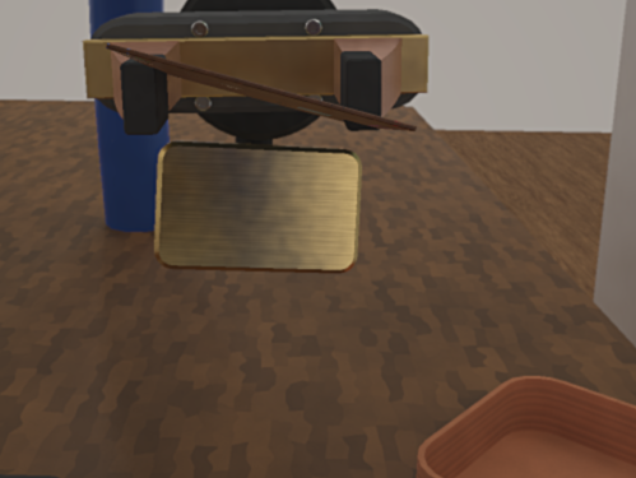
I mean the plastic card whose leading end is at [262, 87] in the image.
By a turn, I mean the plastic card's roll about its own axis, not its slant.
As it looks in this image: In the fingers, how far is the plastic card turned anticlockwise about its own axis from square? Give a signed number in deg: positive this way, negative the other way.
-16
